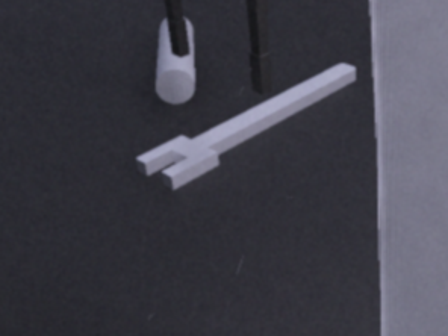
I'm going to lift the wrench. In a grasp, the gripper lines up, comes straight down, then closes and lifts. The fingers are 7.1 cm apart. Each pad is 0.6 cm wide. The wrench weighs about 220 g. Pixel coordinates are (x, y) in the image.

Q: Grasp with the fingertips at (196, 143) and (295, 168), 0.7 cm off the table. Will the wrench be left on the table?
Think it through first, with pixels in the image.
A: Way in: a finger hits the wrench at (179, 139).
Answer: Yes
